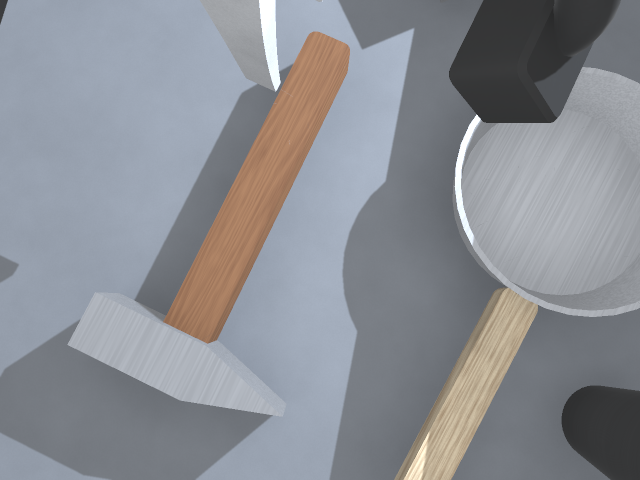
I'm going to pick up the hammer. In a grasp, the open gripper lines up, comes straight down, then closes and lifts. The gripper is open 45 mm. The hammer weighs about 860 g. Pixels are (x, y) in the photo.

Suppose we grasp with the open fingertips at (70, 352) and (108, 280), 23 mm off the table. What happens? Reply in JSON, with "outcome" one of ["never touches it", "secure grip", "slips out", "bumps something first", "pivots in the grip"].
{"outcome": "pivots in the grip"}
